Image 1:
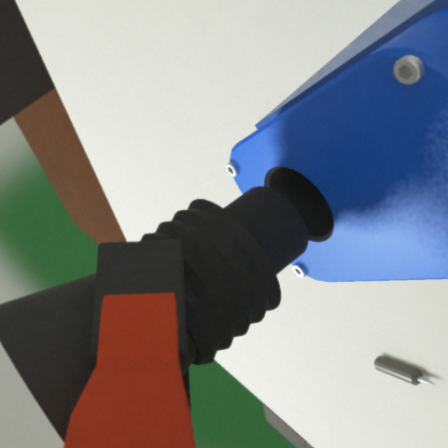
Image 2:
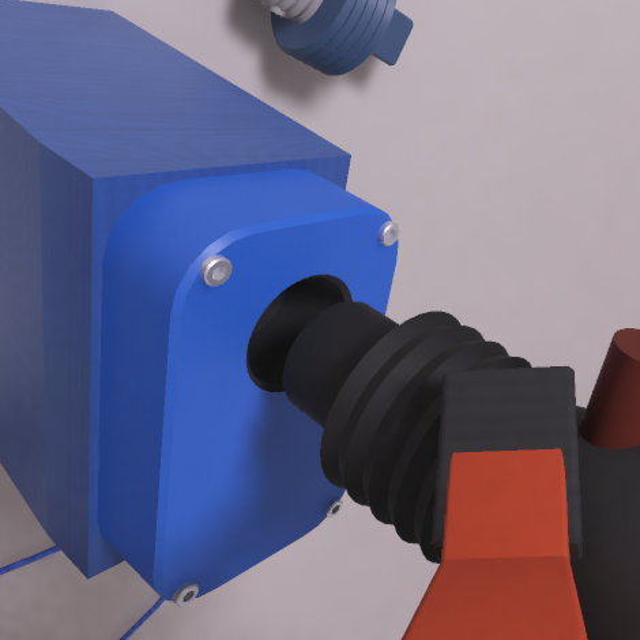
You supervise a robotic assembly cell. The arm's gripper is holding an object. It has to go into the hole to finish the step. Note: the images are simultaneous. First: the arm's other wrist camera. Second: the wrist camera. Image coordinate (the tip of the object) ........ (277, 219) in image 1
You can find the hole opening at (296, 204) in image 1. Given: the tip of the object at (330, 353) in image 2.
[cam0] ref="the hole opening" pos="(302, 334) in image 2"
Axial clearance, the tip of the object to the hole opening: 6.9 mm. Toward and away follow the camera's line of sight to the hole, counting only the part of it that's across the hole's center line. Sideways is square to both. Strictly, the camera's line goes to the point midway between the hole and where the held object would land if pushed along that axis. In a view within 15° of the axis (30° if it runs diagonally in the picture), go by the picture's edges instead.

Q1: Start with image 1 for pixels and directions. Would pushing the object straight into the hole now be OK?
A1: Yes. It's lined up and straight, so slide it straight in.
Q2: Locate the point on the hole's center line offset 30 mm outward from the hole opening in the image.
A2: (208, 272)
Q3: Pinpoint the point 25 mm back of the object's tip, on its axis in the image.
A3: (202, 276)
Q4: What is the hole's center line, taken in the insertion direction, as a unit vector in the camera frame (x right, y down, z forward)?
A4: [0.79, -0.53, 0.31]
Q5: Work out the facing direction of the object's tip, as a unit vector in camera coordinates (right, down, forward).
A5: [0.79, -0.53, 0.31]
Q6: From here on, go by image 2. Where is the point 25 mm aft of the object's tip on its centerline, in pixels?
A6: (441, 430)
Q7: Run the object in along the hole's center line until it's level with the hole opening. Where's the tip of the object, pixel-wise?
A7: (302, 334)
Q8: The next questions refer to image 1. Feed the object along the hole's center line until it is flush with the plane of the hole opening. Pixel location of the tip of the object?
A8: (296, 204)
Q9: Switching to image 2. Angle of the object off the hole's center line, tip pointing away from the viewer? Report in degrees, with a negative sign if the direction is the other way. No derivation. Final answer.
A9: 0
